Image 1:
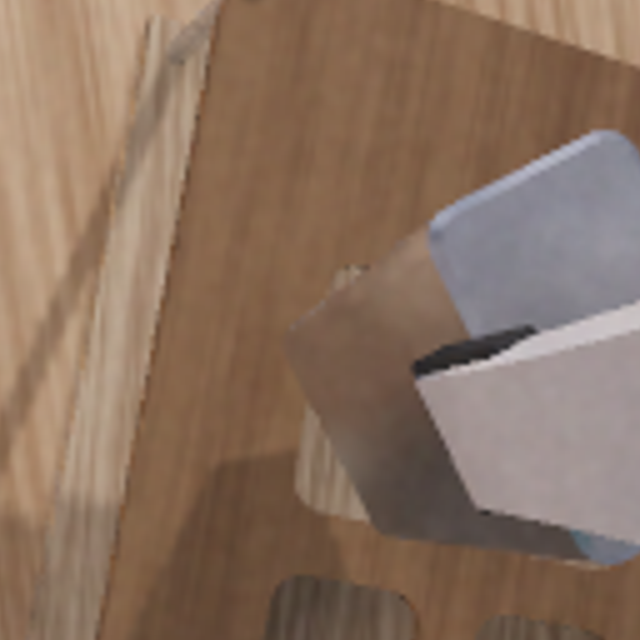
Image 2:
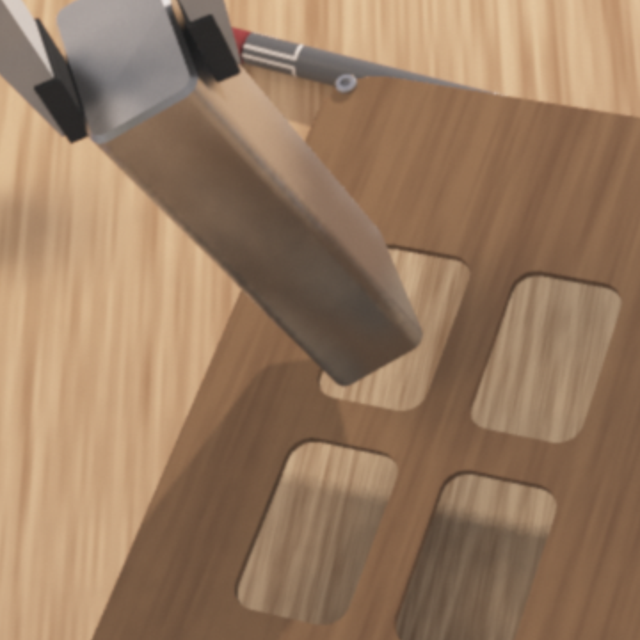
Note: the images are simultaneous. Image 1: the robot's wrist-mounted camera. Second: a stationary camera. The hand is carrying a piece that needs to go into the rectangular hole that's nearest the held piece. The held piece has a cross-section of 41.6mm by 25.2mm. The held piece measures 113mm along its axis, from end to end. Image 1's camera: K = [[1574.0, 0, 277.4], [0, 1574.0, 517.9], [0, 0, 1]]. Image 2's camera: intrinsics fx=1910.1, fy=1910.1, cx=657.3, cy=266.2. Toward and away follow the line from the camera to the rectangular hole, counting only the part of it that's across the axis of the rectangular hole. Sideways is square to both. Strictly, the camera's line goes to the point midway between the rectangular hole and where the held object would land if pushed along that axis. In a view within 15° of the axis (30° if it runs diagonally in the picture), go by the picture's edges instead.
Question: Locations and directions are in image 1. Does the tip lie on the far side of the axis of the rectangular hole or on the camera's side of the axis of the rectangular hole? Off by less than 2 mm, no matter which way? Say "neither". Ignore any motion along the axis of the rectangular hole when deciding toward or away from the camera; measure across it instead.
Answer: Camera's side
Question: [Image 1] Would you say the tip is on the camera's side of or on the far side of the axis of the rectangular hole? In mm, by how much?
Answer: 5.5 mm to the camera's side
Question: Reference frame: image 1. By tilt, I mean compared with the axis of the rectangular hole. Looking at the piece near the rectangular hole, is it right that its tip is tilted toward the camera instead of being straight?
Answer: No
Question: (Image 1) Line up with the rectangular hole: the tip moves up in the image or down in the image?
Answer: Up
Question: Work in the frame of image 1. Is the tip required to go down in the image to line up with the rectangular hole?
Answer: No
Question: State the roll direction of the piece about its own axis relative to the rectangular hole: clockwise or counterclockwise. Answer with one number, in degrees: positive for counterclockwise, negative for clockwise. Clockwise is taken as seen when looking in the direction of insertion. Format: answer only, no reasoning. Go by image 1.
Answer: 39.2
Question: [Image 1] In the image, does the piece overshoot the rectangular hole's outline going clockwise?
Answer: No.
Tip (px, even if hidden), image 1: (390, 407)
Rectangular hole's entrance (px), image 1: (385, 398)
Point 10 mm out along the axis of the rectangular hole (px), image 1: (407, 394)
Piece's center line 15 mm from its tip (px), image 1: (409, 402)
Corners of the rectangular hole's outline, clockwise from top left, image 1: (334, 256), (479, 295), (436, 536), (287, 505)
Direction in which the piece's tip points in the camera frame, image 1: [-0.13, -0.01, 0.99]
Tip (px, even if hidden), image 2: (360, 307)
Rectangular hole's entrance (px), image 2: (394, 325)
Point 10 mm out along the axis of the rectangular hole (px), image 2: (385, 306)
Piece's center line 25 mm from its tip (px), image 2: (315, 258)
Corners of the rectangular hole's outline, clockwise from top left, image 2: (370, 240), (476, 259), (419, 415), (310, 392)
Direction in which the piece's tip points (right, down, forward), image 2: [0.31, 0.49, 0.82]
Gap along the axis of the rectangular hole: 14.3 mm
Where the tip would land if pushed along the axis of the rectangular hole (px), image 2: (373, 334)
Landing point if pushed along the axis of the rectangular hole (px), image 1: (360, 412)
